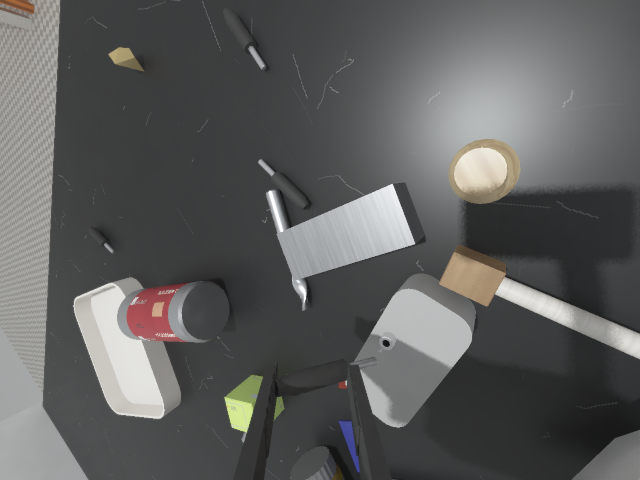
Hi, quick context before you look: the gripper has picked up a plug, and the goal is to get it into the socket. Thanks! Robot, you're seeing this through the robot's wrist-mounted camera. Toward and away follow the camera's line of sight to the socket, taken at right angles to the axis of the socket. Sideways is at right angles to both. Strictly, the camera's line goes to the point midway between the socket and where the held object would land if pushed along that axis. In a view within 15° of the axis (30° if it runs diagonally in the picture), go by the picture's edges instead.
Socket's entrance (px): (386, 343)
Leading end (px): (375, 360)
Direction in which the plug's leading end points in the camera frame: [0.88, -0.03, 0.48]
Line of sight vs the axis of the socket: 35 degrees
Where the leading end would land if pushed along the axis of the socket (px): (388, 340)
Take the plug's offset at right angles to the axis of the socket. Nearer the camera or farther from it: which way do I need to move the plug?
Farther from it.
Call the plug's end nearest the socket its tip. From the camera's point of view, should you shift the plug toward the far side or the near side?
The far side
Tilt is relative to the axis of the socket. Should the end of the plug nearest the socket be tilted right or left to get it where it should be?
left
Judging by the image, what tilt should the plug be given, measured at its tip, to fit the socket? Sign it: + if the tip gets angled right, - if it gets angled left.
-30°
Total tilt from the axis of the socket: 32 degrees
